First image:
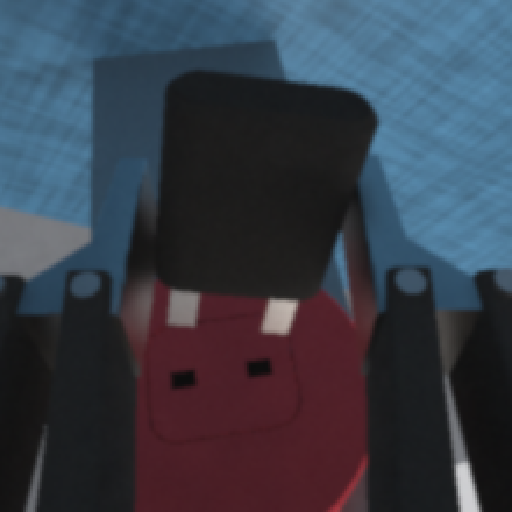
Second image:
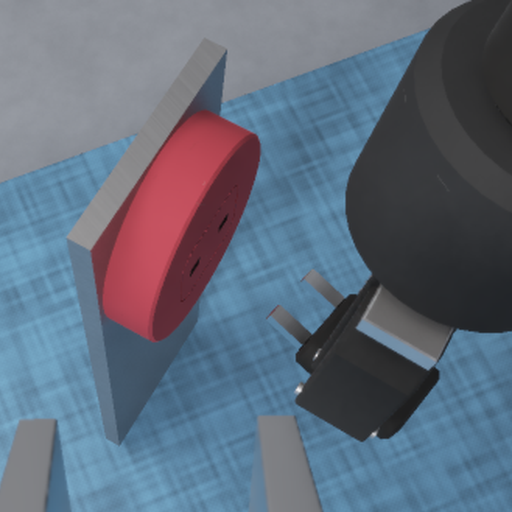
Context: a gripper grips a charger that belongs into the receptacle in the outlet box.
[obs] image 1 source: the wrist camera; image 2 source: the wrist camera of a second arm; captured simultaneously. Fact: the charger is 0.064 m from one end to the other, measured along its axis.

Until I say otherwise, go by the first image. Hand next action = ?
Swing the charger's back end 11° left and 11° to the near side, pivoting on its tip. Twist it 9° counterclockwise, as seen from its back end. Shift the charger 3 mm left and 1 mm to the far side. Then slide it straight in.
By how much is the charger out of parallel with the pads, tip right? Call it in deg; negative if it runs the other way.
-10
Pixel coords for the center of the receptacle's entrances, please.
(221, 373)
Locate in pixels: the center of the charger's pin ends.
(227, 323)
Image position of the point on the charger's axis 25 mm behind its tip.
(242, 251)
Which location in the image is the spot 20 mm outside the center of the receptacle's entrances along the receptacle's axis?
(217, 346)
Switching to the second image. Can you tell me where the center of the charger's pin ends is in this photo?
(289, 293)
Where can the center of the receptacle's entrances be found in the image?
(209, 244)
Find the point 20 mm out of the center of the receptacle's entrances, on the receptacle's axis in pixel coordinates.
(254, 268)
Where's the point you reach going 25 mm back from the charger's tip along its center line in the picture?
(338, 338)
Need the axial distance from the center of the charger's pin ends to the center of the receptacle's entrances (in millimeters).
36
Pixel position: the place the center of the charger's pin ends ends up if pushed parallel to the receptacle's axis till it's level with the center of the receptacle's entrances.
(205, 249)
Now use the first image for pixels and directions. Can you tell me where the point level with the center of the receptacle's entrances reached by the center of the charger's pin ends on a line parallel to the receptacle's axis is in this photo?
(232, 376)
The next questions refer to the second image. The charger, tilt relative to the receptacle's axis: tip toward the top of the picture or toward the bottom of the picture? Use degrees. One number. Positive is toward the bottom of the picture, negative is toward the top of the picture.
-15
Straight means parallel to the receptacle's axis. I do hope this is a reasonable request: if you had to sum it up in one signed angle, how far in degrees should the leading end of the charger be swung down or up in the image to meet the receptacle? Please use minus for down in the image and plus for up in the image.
-15°
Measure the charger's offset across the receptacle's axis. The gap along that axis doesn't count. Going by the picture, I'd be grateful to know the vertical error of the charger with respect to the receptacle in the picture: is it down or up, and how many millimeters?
Down, 2 mm
